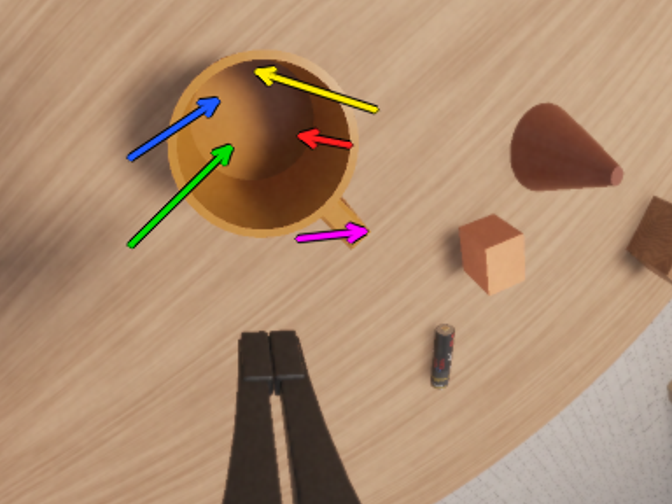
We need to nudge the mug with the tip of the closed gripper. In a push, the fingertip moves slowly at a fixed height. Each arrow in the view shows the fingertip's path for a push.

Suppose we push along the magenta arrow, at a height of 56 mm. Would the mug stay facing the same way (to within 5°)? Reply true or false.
false
